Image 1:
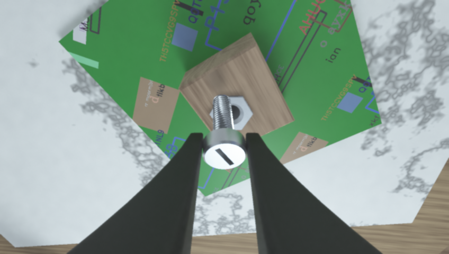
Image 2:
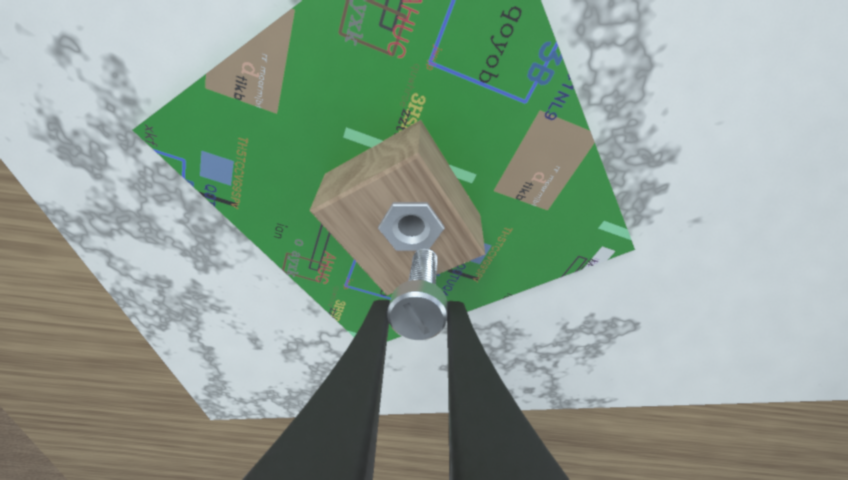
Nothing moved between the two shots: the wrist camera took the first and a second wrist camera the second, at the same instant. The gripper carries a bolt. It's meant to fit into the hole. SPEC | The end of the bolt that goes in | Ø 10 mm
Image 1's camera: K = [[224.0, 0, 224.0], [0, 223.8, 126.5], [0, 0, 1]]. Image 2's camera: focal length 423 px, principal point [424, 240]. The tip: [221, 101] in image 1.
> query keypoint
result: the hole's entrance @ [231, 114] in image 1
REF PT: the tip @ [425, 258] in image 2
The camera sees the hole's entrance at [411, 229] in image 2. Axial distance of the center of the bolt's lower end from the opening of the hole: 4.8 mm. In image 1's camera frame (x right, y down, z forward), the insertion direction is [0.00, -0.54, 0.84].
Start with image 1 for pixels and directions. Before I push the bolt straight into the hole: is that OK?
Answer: No. Tilt the bolt's back end 2° left and 12° closer to the camera, pivoting on its tip. Move the bolt 5.4 mm right and 11.1 mm farther from the camera. Then guide it straight in.
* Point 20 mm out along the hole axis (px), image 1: [232, 133]
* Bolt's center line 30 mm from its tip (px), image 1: [224, 141]
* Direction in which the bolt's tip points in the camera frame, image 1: [-0.04, -0.69, 0.72]
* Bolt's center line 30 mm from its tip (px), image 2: [419, 302]
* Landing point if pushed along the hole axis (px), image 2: [425, 251]
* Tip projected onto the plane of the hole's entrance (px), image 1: [221, 97]
